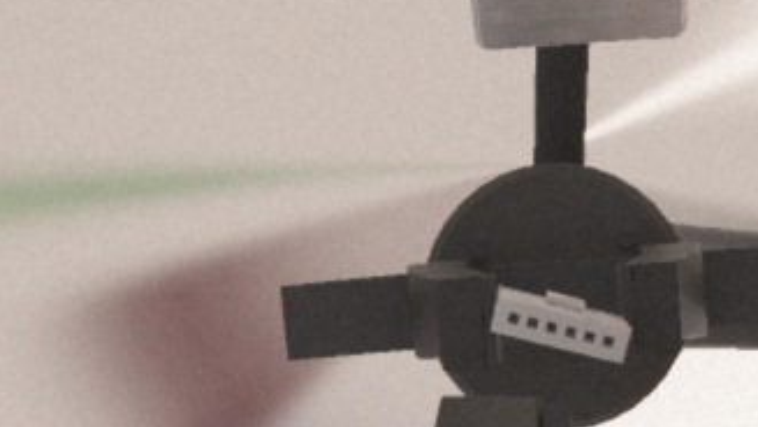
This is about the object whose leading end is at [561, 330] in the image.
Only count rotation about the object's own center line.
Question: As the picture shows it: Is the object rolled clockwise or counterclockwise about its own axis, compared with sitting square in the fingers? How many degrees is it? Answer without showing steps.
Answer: Clockwise, 19°

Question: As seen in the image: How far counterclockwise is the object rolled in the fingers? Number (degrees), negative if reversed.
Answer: -19

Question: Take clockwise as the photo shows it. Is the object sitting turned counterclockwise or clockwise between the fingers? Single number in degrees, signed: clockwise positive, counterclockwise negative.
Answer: 19
